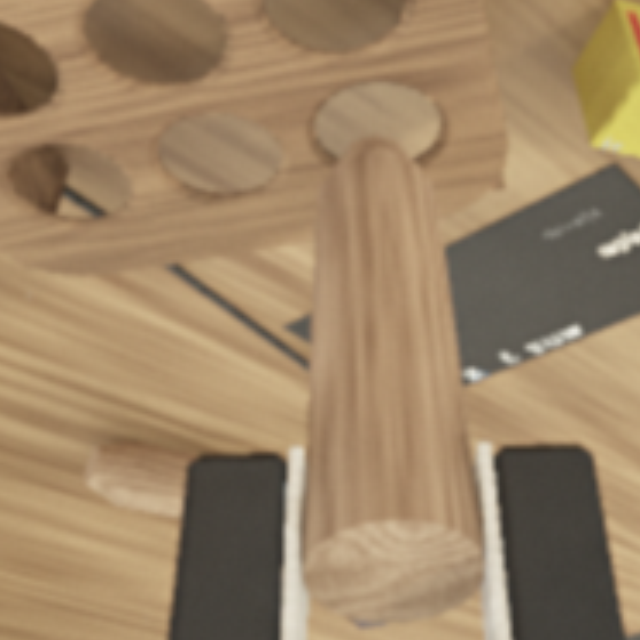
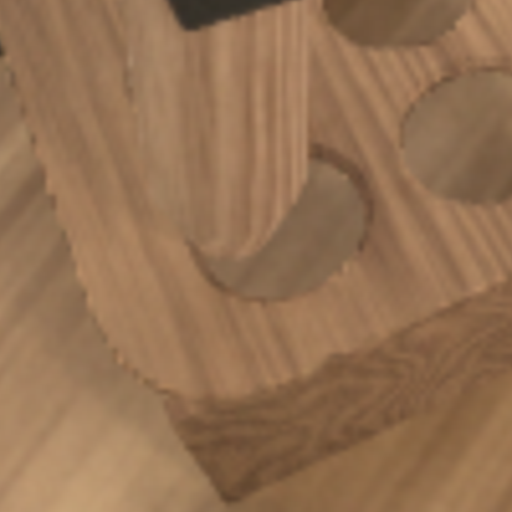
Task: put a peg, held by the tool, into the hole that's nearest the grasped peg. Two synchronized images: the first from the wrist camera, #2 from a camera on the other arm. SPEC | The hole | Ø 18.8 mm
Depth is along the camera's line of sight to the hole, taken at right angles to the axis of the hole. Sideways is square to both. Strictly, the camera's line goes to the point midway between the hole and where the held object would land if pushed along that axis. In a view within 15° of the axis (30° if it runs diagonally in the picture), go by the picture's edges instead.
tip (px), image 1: [374, 162]
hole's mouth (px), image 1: [378, 133]
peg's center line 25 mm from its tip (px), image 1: [380, 276]
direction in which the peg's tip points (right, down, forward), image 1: [-0.03, -0.56, 0.83]
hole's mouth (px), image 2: [279, 219]
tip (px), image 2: [230, 221]
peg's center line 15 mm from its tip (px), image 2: [224, 137]
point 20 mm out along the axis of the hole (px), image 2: [236, 111]
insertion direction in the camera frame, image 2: [0.02, 0.45, 0.89]
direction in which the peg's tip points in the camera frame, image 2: [-0.18, 0.48, 0.86]
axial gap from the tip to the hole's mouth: 1.1 mm
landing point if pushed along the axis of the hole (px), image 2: [232, 226]
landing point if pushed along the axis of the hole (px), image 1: [374, 157]
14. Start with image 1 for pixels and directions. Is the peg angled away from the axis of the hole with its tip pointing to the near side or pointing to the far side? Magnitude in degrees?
far side, 11°
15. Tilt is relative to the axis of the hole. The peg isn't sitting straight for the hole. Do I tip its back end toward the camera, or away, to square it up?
Away
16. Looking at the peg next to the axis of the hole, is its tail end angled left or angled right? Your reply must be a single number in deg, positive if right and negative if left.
1
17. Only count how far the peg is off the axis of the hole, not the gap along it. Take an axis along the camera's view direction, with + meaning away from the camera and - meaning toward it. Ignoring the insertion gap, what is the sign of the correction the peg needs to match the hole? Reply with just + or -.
-
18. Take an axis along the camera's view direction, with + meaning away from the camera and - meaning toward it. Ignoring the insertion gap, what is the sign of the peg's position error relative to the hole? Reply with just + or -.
+
